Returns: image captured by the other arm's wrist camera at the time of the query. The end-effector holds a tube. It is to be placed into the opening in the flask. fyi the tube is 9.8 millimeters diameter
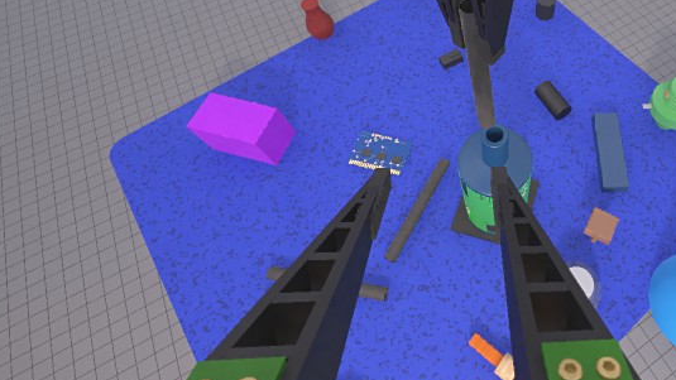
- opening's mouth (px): (494, 134)
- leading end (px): (487, 121)
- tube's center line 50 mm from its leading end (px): (479, 66)
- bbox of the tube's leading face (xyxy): [478, 114, 495, 128]
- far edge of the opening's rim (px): (494, 126)
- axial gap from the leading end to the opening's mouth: 11.9 mm
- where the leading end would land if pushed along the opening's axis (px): (487, 131)
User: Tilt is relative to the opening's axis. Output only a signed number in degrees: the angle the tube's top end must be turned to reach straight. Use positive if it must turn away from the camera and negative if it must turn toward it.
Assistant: -3
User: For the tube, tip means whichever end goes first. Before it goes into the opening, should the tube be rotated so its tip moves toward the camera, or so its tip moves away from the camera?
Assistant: It should be rotated so its tip moves away from the camera.
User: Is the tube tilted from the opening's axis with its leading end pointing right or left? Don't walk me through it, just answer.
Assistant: right
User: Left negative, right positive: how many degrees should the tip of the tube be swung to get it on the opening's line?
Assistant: -3°
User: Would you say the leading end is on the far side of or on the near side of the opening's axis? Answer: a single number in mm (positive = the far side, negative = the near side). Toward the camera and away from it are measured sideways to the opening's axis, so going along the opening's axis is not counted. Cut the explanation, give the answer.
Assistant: 2.4
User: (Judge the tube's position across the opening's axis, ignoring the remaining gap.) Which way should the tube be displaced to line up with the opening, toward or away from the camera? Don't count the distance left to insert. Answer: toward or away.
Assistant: toward
